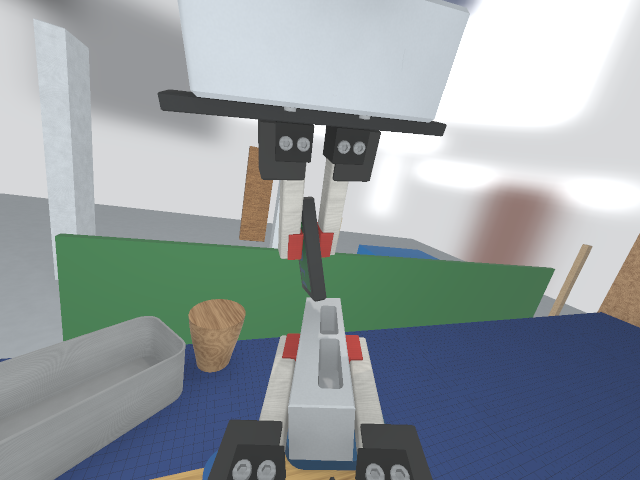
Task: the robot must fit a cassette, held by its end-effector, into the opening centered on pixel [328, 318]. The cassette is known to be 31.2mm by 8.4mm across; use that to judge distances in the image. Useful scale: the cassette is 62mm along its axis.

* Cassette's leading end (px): [313, 293]
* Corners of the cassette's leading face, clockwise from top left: [304, 288], [312, 287], [324, 299], [315, 301]
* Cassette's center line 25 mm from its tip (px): [308, 256]
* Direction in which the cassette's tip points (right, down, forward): [0.12, 0.98, 0.12]
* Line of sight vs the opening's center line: 60°
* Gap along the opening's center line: 12 mm
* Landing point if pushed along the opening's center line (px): [313, 309]
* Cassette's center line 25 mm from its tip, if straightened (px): [313, 257]
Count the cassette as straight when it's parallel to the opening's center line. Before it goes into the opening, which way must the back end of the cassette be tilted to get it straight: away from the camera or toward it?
The back end must be tilted 5° toward the camera.
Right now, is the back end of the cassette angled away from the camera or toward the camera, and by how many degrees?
Away from the camera, 5 degrees
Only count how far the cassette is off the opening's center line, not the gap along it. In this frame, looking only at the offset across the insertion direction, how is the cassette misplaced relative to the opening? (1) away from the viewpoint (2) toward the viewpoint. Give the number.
1
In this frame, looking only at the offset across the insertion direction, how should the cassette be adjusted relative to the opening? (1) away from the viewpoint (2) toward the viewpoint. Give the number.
2
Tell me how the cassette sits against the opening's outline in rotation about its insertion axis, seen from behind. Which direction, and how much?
Counterclockwise, 19 degrees
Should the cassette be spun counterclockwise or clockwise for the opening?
Clockwise
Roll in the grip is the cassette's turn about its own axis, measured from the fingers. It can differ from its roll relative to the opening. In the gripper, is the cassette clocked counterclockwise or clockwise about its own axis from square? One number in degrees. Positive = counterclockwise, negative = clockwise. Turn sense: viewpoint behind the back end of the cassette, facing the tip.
0
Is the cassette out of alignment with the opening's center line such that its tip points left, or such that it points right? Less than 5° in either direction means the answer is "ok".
Right
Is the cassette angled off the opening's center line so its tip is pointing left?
No
